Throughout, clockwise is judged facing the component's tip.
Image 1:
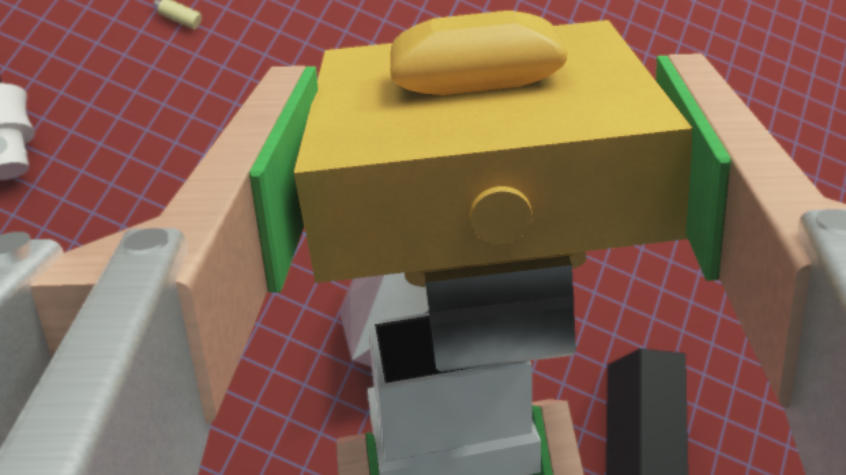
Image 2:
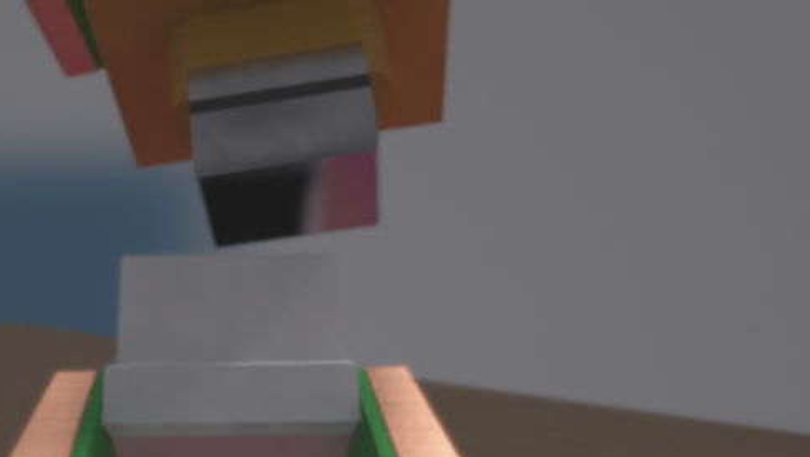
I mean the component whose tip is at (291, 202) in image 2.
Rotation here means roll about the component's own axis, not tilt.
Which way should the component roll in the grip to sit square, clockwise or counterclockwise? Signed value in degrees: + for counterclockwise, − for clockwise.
5
